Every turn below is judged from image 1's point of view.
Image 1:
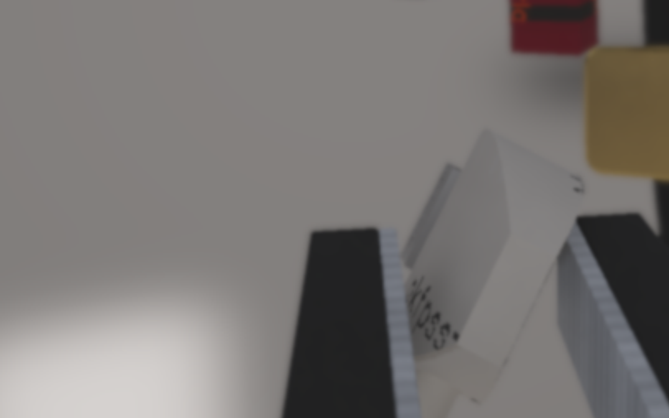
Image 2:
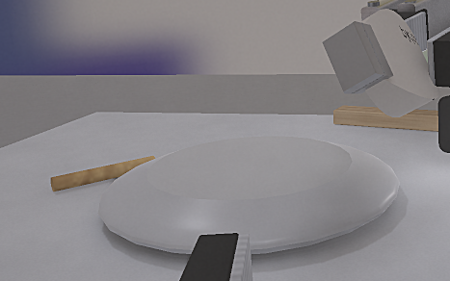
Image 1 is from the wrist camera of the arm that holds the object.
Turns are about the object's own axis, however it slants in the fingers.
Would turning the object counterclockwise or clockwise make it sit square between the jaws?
Counterclockwise
